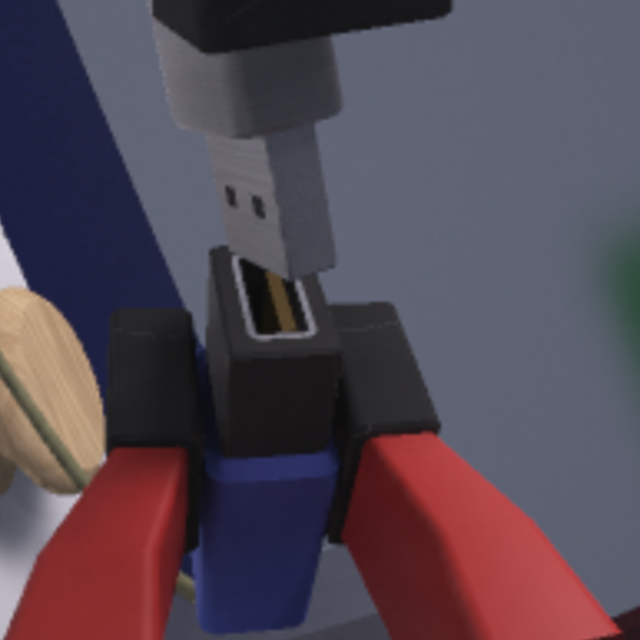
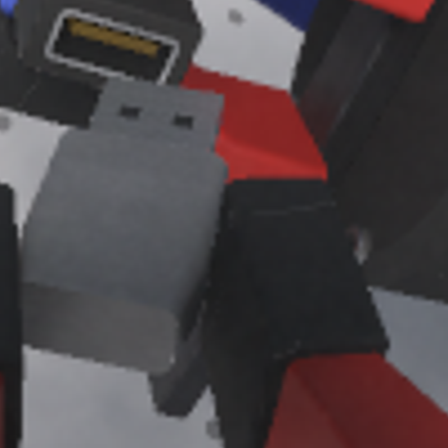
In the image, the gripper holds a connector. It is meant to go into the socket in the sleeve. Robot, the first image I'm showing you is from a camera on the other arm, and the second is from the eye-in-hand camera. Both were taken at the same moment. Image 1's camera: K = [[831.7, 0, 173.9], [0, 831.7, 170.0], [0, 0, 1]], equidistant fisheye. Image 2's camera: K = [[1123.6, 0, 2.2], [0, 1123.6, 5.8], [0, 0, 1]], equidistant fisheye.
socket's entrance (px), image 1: (271, 293)
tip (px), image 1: (280, 258)
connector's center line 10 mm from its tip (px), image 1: (259, 144)
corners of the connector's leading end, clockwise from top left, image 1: (227, 251), (271, 237), (339, 266), (290, 284)
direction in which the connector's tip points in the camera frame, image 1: [0.20, 0.96, 0.20]
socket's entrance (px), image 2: (112, 49)
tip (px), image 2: (164, 101)
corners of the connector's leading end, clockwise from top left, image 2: (108, 73), (225, 93), (220, 128), (105, 109)
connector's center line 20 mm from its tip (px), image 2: (123, 233)
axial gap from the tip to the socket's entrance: 7 mm
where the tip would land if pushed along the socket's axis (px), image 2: (153, 66)
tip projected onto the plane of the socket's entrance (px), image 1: (274, 325)

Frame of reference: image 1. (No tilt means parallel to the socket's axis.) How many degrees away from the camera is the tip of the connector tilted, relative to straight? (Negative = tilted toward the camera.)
-13.9°

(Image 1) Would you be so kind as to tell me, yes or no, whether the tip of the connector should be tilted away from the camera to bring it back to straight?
Yes

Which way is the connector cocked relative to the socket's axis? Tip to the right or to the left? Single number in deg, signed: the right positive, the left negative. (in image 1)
14.3

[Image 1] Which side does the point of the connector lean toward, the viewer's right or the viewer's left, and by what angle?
The viewer's right, 14.3°

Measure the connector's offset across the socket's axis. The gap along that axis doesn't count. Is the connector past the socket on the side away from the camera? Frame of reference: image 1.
No

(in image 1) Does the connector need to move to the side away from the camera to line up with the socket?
Yes

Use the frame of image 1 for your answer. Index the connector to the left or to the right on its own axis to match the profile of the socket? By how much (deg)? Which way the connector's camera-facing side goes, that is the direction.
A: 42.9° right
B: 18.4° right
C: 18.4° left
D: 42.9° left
C

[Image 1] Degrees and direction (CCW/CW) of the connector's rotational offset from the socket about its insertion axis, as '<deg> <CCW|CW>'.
18.4 CCW
